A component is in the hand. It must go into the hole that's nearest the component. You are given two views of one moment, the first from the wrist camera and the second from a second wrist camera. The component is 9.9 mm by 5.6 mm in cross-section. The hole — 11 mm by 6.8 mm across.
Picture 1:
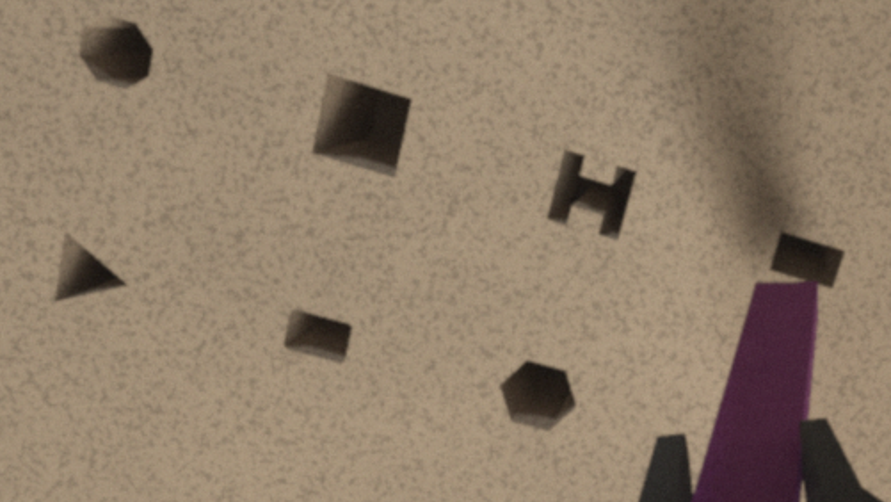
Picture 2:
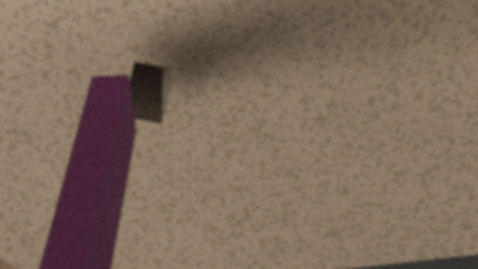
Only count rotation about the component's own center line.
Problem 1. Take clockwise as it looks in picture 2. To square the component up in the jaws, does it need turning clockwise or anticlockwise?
Anticlockwise

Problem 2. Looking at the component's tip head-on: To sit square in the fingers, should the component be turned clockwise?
Yes

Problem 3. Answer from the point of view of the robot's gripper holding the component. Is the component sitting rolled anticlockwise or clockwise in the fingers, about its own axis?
Clockwise
